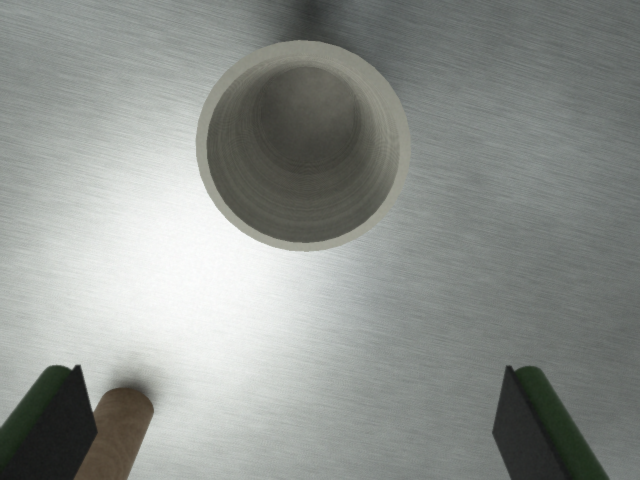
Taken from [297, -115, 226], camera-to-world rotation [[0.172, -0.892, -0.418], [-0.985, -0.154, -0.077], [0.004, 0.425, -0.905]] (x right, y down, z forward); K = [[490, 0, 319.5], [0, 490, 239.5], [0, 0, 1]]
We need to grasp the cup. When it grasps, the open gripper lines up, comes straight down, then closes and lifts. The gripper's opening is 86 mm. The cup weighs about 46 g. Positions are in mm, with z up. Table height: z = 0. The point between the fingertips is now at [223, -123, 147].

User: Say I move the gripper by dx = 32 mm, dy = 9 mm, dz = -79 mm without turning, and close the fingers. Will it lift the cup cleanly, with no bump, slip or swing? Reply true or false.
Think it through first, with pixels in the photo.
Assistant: Open fingertips: [161, 147] and [424, 148]
Their height above the table: 68 mm
Way in: clear.
The fingers overlap it by 3 mm from their tips.
Width at the pads: 68 mm
Once gripped, the pads press on it head-on.
Weight: about 46 g
Center of mass: [306, 130], 2 mm horizontally from the middle of where it's gripped
The pads can hold that.
Answer: true

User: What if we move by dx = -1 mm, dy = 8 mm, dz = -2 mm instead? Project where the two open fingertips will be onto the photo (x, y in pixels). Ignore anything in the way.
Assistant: [56, 389] and [458, 390]

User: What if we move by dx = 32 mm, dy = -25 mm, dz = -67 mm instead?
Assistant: [259, 175] and [535, 176]

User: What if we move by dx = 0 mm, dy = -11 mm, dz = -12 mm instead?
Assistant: [157, 368] and [524, 369]
